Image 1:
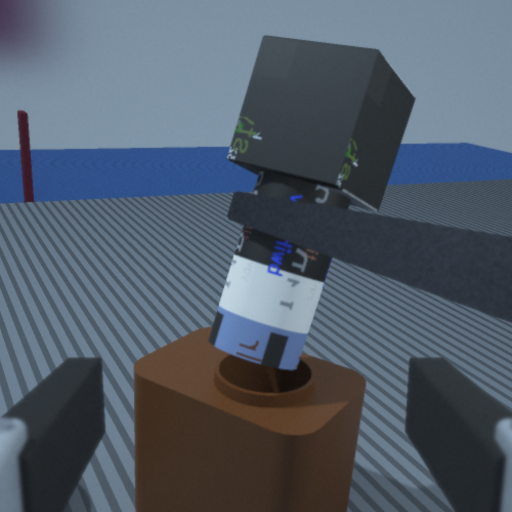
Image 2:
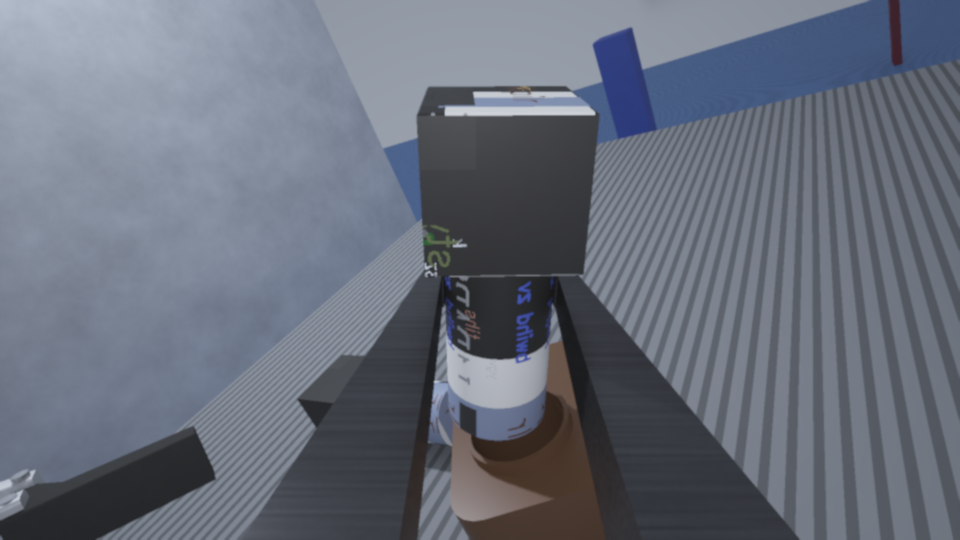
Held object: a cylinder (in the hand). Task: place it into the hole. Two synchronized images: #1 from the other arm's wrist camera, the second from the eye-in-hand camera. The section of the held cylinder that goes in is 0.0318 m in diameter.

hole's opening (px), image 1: (265, 369)
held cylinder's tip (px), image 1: (252, 353)
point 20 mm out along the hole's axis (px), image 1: (269, 317)
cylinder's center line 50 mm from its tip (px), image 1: (297, 211)
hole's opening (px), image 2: (516, 422)
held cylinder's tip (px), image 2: (496, 404)
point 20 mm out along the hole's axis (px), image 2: (495, 376)
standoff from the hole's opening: 0.0070 m
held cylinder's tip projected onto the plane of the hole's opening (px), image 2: (503, 420)
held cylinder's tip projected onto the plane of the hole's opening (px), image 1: (251, 371)

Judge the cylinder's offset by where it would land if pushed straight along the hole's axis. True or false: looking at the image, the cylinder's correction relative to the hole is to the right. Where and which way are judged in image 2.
True

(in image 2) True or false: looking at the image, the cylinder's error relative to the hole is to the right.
False

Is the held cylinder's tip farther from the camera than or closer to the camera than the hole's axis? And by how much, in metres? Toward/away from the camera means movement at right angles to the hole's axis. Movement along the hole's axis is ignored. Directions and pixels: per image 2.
farther, 0.0039 m

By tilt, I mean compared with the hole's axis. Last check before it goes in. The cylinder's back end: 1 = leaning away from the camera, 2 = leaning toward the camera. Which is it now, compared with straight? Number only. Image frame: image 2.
2

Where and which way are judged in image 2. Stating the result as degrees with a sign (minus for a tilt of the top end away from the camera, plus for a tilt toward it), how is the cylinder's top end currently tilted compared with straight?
+8°

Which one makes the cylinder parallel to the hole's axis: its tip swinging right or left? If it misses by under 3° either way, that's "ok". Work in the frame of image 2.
right

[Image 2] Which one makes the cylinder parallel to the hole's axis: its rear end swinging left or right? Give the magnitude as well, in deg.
left, 20°
